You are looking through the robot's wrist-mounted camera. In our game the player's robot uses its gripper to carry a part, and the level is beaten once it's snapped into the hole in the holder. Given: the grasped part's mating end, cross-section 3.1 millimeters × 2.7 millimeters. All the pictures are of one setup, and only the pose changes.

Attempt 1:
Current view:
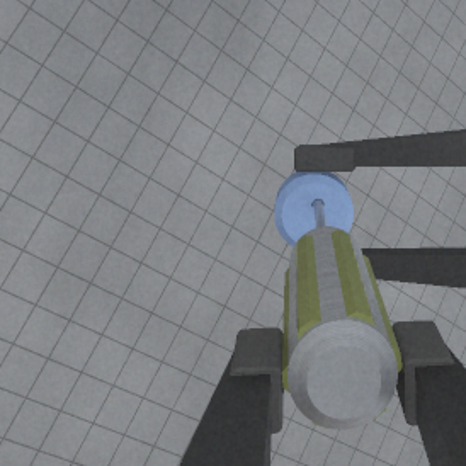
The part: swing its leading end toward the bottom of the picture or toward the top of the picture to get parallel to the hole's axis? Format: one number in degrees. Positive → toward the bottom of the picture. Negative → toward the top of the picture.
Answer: 0
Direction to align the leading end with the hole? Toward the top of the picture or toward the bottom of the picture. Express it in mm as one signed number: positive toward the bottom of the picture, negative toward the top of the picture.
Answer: 0.0
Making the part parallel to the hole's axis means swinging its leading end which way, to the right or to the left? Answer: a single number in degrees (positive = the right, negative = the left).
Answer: 0
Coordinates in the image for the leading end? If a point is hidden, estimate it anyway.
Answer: (318, 204)
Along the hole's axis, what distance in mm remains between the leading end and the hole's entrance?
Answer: Unclear when looking along the axis: about 0 to 5 mm. A side view would settle it.

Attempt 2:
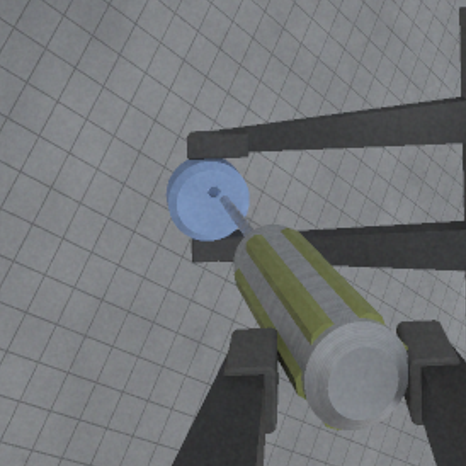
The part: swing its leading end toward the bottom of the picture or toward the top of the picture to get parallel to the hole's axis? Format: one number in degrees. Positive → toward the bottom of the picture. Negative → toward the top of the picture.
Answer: 0
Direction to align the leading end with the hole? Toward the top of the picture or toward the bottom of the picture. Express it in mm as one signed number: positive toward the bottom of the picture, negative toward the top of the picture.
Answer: -2.1
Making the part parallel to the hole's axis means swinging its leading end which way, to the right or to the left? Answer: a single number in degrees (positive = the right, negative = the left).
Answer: +2
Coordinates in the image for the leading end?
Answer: (224, 200)
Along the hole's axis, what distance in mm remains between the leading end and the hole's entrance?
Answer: Unclear when looking along the axis: about 0 to 8 mm. A side view would settle it.

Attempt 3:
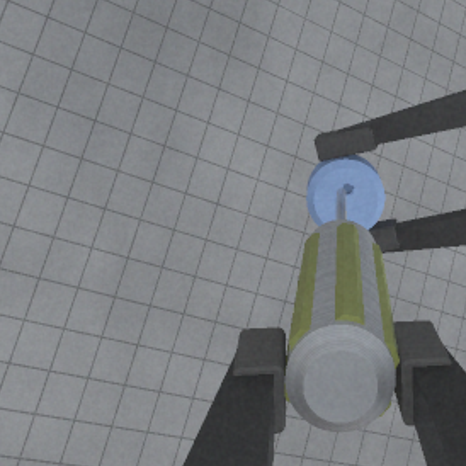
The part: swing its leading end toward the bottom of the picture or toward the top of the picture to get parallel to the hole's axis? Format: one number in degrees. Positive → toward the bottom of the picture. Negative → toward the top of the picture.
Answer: +1
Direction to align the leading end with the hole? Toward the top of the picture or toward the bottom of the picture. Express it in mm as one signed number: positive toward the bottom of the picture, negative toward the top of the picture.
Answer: -0.5
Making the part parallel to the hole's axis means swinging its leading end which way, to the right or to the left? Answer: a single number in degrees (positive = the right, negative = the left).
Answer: -2
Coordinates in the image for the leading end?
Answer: (341, 192)
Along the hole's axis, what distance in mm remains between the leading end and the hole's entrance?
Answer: Unclear when looking along the axis: about 0 to 7 mm. A side view would settle it.

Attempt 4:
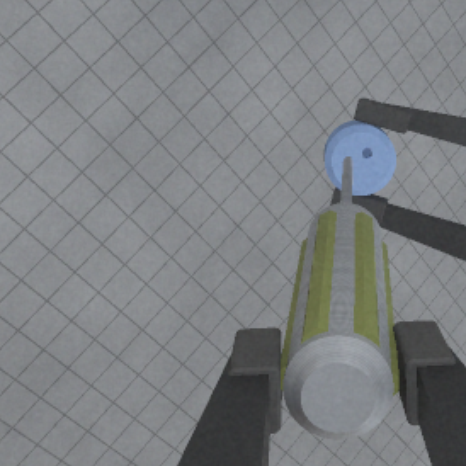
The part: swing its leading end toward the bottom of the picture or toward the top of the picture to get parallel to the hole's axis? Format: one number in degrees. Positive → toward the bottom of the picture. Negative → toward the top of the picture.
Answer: +5
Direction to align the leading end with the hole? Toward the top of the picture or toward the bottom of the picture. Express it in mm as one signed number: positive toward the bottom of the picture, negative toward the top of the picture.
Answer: +2.6
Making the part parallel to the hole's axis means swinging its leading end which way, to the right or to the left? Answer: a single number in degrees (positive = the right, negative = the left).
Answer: -3
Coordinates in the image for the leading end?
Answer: (348, 160)
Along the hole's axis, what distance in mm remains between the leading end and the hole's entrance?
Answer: Unclear when looking along the axis: about 2 to 35 mm. A side view would settle it.

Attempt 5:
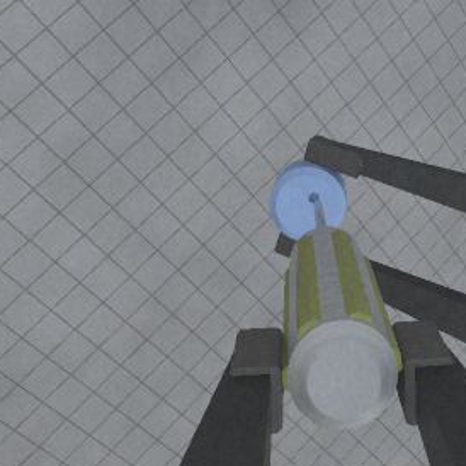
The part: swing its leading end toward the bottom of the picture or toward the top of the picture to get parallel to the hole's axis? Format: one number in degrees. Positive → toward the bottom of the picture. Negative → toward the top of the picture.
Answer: -4
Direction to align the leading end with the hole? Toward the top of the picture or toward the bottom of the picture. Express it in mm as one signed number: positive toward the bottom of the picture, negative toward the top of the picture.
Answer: +0.2
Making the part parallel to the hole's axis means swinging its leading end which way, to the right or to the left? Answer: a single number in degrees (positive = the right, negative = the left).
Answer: +5
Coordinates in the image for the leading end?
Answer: (318, 204)
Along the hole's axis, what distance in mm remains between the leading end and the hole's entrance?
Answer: Unclear when looking along the axis: about 0 to 14 mm. A side view would settle it.

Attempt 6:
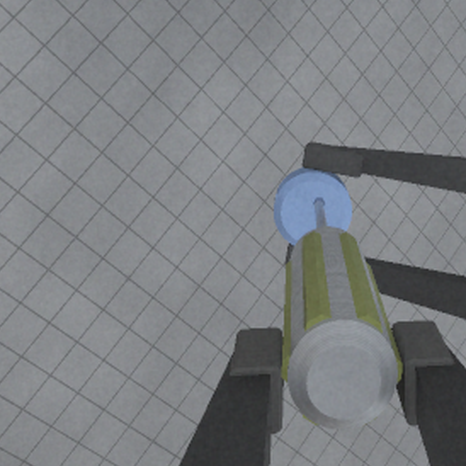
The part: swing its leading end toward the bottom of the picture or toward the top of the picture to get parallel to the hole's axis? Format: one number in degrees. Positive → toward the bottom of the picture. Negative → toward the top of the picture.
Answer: 0
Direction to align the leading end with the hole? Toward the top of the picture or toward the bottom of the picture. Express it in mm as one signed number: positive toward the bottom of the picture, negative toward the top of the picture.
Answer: 0.0
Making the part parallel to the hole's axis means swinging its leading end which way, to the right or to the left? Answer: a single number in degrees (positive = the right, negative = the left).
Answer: 0
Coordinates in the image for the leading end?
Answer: (319, 204)
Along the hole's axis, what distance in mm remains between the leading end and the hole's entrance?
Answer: Unclear when looking along the axis: about 0 to 7 mm. A side view would settle it.

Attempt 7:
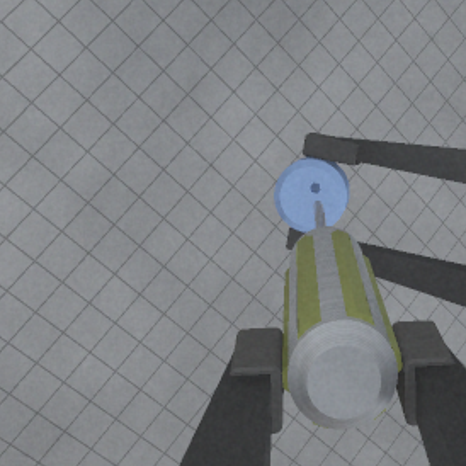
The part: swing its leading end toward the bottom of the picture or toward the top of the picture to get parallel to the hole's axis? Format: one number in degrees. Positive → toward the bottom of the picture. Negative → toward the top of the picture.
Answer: +3
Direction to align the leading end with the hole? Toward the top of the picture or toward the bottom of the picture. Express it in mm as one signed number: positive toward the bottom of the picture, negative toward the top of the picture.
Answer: -2.5
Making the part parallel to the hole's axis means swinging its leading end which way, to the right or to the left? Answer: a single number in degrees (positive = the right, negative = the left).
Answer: +8
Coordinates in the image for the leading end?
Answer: (318, 204)
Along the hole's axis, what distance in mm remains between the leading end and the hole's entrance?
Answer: Unclear when looking along the axis: about 0 to 27 mm. A side view would settle it.
